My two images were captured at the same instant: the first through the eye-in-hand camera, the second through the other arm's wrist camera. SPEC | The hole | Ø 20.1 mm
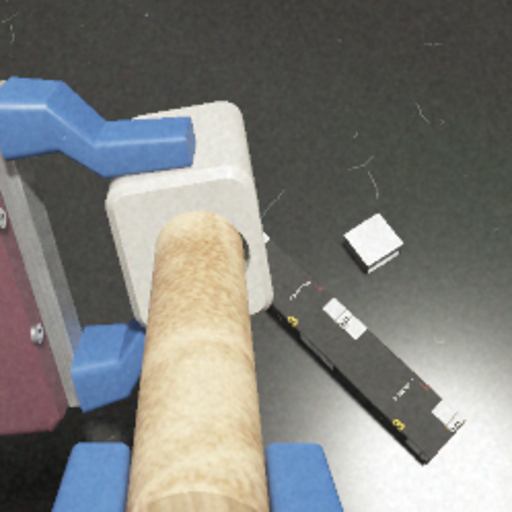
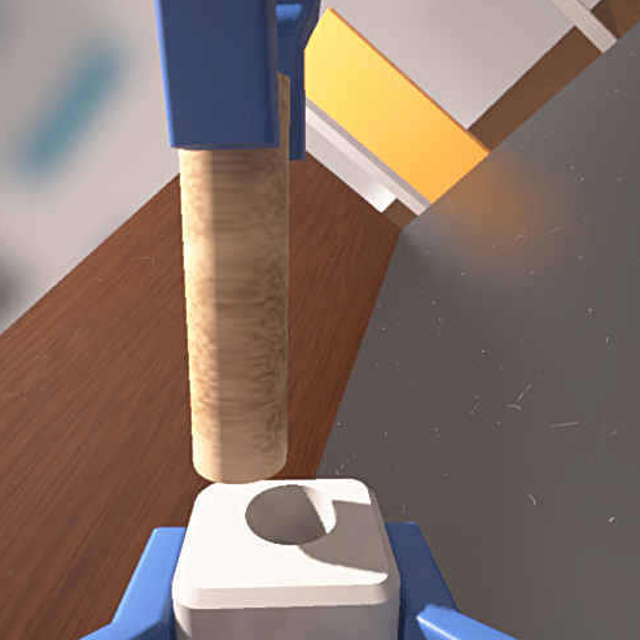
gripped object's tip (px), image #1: [199, 249]
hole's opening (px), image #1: [208, 257]
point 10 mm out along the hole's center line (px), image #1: [209, 279]
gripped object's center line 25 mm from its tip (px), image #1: [198, 319]
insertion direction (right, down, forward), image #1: [0.01, -0.36, 0.93]
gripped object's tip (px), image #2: [240, 456]
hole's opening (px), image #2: [290, 512]
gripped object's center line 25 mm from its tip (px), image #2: [238, 343]
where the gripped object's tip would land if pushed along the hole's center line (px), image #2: [242, 514]
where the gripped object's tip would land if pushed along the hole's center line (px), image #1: [199, 219]
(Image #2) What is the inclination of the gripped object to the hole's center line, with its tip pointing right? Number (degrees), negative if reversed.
-1
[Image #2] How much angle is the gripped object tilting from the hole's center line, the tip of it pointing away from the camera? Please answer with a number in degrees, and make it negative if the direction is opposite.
0
